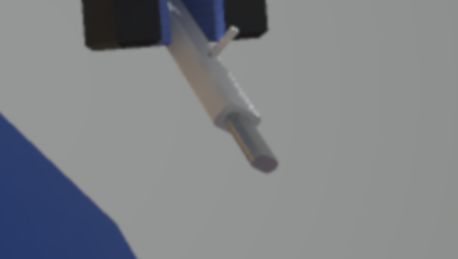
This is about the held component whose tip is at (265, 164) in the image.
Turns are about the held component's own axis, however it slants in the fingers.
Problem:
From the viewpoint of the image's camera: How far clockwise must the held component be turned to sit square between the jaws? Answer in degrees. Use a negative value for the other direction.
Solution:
-31

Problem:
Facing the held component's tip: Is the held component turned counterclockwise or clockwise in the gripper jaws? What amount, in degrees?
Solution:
Clockwise, 31 deg

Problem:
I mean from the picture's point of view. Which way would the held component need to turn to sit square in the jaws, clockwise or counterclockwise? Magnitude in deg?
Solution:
Counterclockwise, 31 deg

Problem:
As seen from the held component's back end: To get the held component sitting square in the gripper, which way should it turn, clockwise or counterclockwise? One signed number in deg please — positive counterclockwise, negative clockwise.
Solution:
-31
